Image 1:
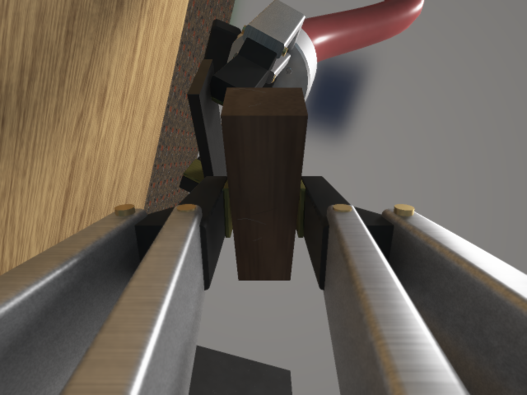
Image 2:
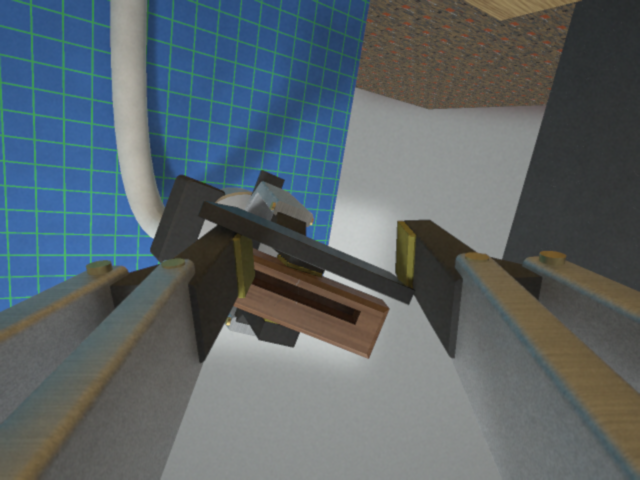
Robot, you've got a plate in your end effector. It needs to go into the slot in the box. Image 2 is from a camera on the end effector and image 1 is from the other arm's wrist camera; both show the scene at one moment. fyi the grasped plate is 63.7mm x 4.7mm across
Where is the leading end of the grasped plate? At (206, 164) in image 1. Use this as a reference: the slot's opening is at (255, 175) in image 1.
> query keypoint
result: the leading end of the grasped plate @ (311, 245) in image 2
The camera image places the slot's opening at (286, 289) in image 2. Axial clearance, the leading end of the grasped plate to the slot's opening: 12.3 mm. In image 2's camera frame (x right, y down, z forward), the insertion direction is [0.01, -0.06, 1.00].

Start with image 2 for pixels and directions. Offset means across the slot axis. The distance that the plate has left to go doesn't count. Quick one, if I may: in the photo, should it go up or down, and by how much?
Down, 19.5 mm

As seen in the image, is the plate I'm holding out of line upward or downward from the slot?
upward

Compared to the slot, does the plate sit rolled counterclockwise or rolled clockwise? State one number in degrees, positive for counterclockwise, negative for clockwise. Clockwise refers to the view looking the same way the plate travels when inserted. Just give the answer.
-1

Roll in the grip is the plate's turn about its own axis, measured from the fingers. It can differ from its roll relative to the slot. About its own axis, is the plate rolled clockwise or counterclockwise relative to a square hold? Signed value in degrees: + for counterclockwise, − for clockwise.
-24

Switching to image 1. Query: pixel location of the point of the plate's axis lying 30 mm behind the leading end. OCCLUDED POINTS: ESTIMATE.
(214, 130)

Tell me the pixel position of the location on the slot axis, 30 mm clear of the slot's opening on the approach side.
(257, 137)

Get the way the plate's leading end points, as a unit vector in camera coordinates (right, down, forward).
[0.00, 0.69, -0.73]

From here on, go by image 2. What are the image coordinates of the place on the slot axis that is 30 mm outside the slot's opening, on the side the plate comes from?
(277, 305)

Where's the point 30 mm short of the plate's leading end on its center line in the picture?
(308, 251)

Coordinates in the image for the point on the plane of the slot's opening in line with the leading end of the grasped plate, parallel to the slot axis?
(312, 243)

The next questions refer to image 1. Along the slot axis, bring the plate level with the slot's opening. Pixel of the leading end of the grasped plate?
(202, 181)
